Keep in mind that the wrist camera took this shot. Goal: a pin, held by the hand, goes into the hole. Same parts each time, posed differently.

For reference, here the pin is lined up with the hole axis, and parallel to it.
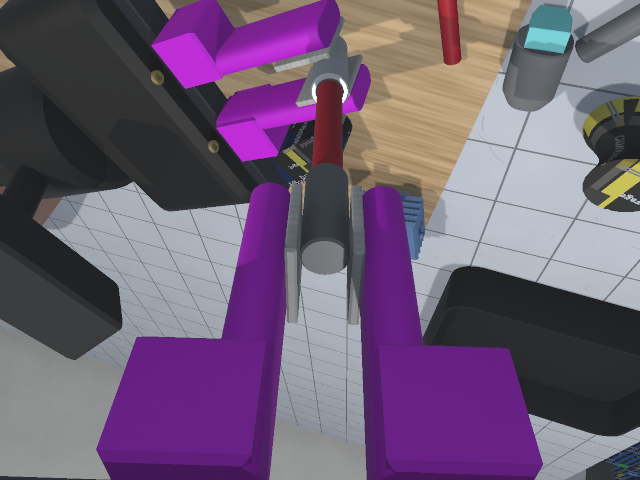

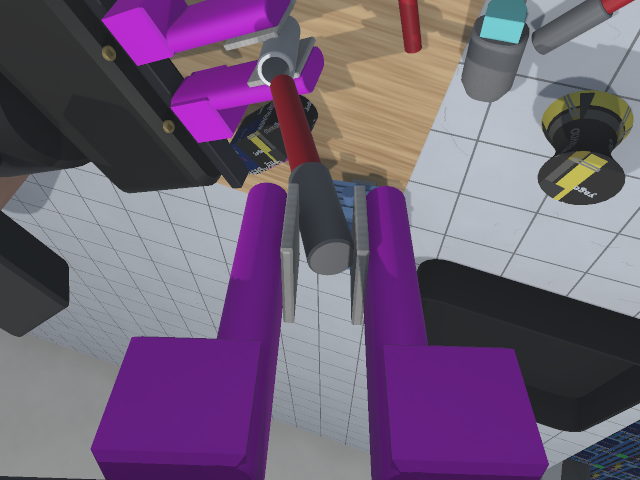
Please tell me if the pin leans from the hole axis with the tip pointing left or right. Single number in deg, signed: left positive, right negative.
12
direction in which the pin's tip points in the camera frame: [-0.18, -0.67, 0.72]

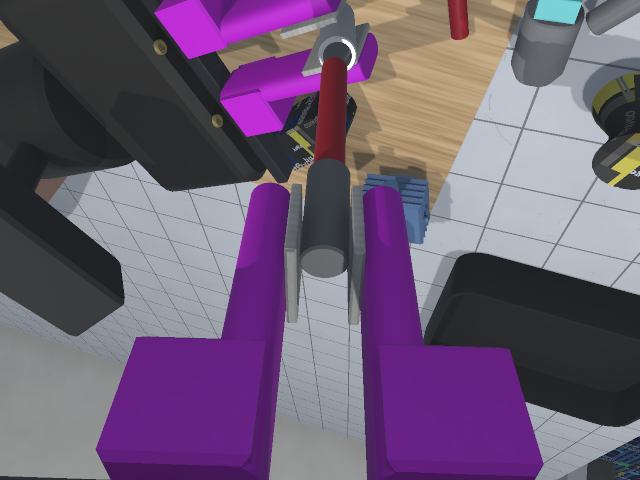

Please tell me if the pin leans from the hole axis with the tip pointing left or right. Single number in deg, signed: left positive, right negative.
-1

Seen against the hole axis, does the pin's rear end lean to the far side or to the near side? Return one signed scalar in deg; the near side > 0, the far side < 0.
-7
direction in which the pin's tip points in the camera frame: [0.05, -0.74, 0.68]

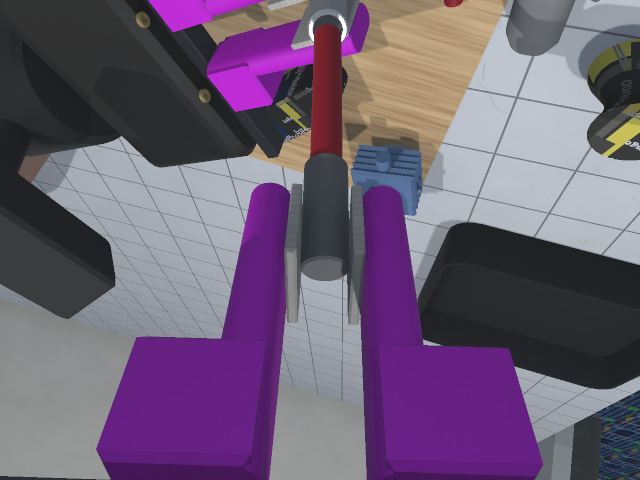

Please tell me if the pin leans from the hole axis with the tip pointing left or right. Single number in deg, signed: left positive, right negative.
-1

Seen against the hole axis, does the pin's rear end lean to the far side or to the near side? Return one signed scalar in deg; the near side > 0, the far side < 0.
-13
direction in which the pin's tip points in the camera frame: [0.02, -0.84, 0.54]
